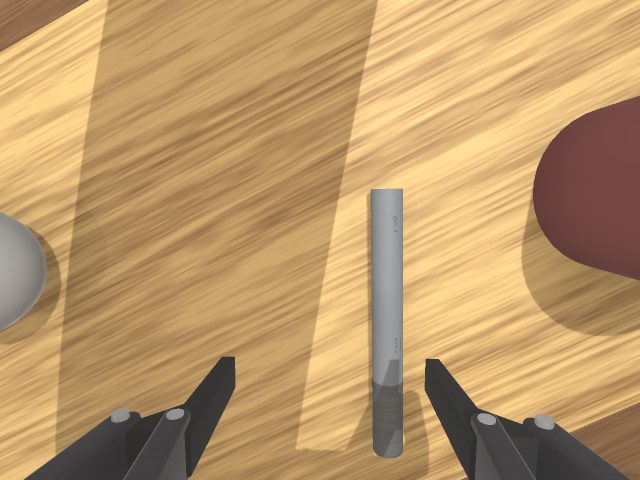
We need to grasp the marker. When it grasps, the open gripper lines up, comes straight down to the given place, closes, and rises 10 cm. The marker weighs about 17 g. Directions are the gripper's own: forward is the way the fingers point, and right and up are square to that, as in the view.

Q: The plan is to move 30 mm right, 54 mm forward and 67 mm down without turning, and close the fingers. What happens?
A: It's held firmly, and lifts cleanly.

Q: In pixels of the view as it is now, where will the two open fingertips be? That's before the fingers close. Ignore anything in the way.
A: (317, 444) and (452, 446)

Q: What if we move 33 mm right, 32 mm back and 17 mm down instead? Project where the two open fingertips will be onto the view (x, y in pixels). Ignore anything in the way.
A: (317, 473) and (558, 477)

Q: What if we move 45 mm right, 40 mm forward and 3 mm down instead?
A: (346, 341) and (498, 343)

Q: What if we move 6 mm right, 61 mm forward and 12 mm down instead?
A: (274, 341) and (408, 343)

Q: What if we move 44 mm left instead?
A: (123, 370) and (310, 373)
